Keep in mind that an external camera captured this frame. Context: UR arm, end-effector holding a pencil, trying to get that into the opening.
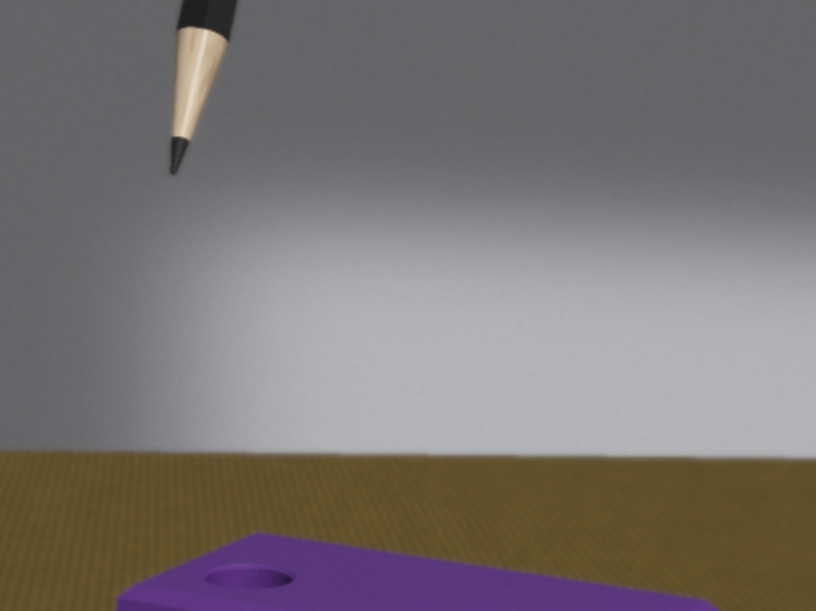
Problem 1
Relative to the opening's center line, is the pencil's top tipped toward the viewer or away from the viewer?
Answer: away
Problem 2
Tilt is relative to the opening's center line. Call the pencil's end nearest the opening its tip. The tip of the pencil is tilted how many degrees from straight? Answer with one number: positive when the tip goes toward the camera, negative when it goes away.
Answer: +22°
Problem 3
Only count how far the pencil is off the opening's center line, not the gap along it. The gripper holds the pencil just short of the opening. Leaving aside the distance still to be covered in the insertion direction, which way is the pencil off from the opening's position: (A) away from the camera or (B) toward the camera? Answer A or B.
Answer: A
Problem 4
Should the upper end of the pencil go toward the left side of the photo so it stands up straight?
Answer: Yes
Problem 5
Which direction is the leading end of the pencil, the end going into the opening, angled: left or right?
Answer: left
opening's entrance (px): [248, 576]
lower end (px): [173, 174]
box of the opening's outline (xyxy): [204, 564, 292, 587]
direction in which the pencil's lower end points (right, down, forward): [-0.15, 0.94, -0.31]
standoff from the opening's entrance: 50.4 mm
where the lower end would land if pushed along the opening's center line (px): [162, 537]
